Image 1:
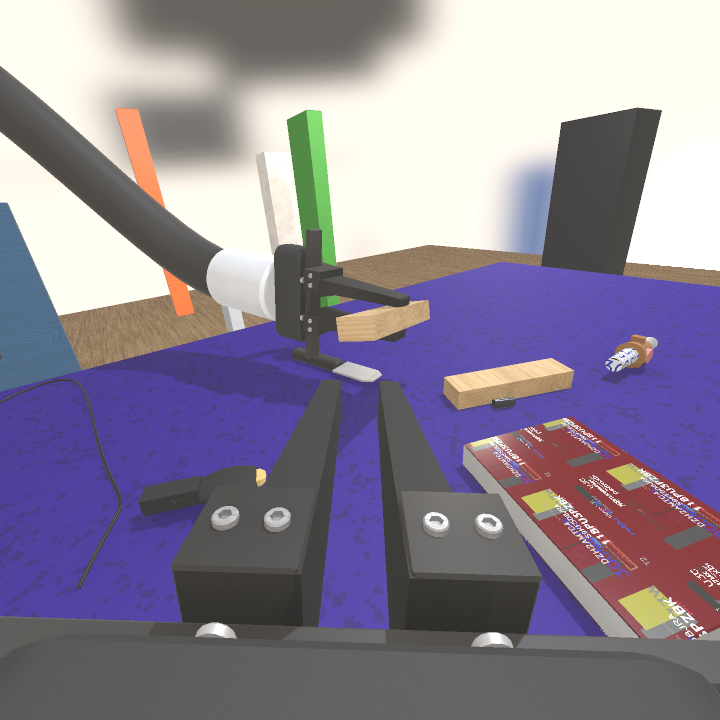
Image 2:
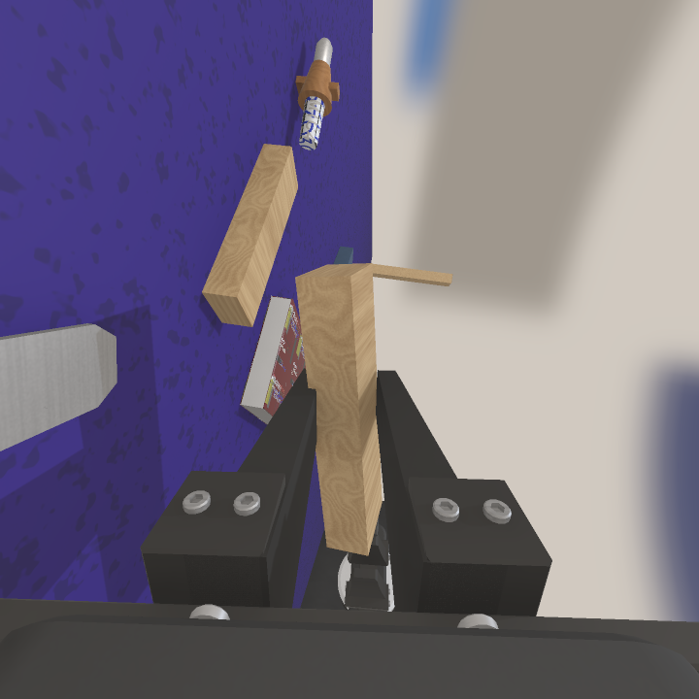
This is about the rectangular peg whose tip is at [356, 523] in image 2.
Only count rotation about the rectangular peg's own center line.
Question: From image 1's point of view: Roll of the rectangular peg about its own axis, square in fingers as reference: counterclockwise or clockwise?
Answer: counterclockwise
